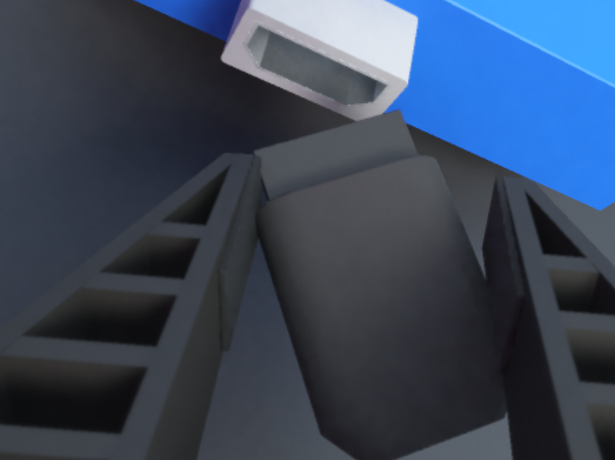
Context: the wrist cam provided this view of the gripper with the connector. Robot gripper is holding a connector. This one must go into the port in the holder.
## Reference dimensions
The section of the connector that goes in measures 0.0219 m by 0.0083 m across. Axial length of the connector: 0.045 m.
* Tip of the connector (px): (327, 140)
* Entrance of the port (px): (313, 71)
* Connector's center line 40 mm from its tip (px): (423, 406)
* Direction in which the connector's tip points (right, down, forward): [-0.34, -0.88, 0.33]
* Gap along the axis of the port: 0.014 m
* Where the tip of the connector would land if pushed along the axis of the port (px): (343, 70)
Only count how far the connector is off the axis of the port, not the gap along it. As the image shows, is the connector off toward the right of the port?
Yes
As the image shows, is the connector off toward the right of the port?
Yes
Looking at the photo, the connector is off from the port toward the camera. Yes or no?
Yes
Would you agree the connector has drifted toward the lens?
Yes
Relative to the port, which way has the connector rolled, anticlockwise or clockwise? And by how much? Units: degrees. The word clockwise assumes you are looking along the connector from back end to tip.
Anticlockwise, 24 deg
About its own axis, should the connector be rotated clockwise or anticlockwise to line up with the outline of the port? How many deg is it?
Clockwise, 24 deg
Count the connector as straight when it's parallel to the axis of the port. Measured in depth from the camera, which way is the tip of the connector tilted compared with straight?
Toward the camera
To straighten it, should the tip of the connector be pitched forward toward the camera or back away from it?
The tip should be pitched back away from the camera.
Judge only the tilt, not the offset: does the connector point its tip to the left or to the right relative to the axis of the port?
Left
